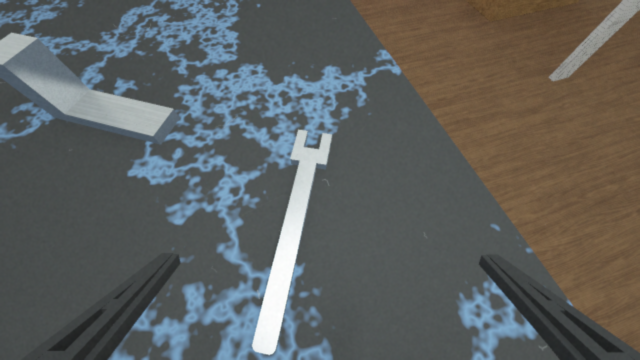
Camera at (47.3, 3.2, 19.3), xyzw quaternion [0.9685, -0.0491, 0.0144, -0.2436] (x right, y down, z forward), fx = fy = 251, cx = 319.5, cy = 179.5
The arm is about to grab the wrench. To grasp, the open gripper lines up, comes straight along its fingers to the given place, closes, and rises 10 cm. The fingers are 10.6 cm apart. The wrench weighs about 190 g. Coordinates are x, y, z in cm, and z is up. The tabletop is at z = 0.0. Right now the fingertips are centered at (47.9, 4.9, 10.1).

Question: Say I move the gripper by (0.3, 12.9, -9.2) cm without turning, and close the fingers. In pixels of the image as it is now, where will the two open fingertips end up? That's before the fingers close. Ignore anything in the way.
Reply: (255, 134) and (370, 134)

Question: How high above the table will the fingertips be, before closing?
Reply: 0.9 cm

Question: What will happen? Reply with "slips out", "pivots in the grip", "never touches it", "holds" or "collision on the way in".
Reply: slips out
